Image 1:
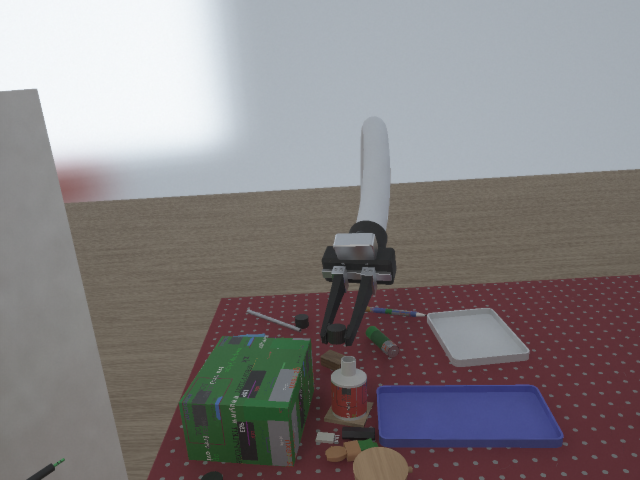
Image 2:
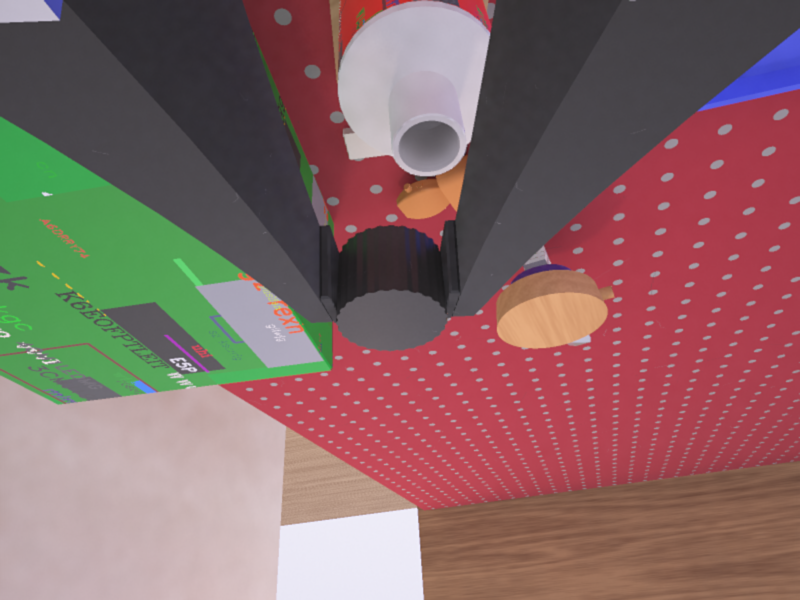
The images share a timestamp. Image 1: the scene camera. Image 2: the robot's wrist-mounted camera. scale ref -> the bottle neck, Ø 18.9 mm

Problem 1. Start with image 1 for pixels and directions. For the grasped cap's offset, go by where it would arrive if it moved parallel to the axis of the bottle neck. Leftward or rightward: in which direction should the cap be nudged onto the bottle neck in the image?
Rightward
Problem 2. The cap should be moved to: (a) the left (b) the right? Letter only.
b
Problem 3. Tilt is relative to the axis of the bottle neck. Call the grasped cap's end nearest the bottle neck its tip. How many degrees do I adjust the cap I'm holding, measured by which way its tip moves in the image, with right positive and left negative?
-2°
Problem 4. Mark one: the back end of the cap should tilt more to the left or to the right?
right
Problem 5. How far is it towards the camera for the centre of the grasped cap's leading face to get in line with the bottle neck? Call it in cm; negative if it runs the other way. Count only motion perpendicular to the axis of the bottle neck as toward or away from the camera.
-0.55
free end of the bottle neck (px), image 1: (348, 359)
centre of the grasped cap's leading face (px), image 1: (337, 340)
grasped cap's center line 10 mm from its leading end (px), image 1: (336, 332)
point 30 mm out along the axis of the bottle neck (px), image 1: (348, 337)
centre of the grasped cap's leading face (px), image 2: (390, 260)
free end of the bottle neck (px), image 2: (429, 147)
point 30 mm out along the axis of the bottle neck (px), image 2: (441, 234)
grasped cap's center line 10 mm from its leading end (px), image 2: (391, 295)
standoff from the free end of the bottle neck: 2.88 cm
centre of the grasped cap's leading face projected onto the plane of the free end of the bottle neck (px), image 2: (384, 177)
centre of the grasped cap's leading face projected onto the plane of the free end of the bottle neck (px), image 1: (337, 361)
